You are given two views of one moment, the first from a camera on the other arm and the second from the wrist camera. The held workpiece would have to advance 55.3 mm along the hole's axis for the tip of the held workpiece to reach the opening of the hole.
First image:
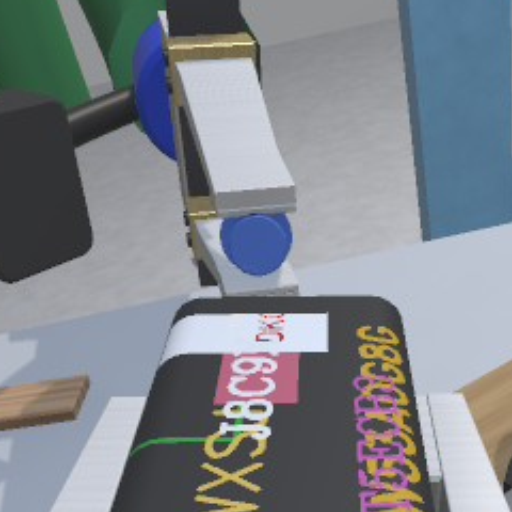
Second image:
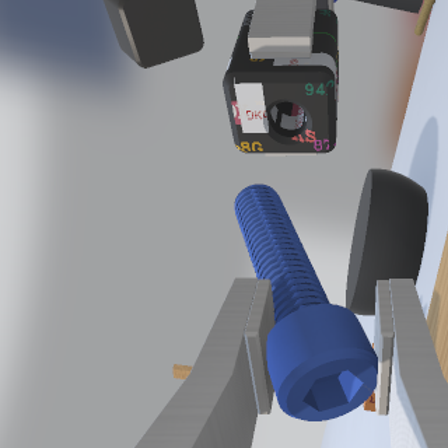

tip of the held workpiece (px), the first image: x=257, y=246
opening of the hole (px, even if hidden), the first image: x=302, y=418
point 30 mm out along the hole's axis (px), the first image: x=306, y=316
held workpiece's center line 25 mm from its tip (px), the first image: x=256, y=240
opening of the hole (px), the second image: x=287, y=122
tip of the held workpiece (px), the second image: x=257, y=204
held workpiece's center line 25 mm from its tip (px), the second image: x=281, y=264
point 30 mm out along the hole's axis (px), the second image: x=279, y=177
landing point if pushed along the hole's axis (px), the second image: x=278, y=93
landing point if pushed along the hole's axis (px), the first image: x=230, y=407

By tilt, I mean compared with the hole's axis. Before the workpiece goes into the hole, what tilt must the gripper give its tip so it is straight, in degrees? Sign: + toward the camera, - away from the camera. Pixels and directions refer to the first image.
-20.5°

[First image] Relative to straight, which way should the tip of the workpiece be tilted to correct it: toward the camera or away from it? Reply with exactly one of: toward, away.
away

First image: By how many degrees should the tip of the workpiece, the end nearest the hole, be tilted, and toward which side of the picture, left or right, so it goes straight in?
2.6° to the left

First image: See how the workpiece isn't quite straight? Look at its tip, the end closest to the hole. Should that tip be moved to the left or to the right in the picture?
Left

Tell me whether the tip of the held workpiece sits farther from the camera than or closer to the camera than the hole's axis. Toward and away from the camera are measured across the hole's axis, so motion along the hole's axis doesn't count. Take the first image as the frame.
closer

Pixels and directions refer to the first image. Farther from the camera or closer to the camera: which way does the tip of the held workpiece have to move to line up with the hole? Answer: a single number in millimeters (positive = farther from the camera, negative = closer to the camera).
0.6
